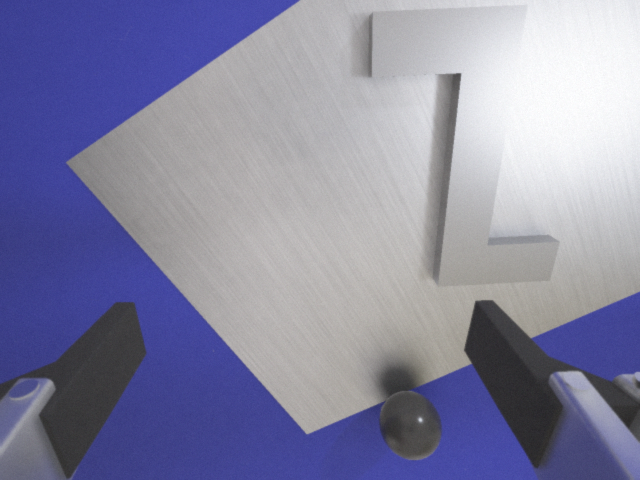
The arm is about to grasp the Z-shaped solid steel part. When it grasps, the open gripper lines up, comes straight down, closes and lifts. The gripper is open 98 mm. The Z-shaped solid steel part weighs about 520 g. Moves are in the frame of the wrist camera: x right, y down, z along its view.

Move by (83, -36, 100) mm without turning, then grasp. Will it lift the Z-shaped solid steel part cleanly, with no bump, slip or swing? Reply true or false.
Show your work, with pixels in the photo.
Open fingertips: (373, 223) and (539, 223)
Their height above the table: 7 mm
Way in: clear.
The fingers overlap it by 3 mm from their tips.
Width at the pads: 26 mm
Once gripped, the pads press on it head-on.
Weight: about 520 g
Center of mass: (471, 165), 33 mm horizontally from the middle of where it's gripped
The pads can hold that.
Answer: true

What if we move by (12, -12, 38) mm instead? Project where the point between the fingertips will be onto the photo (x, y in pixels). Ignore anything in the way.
(341, 274)

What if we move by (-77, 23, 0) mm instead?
(48, 403)
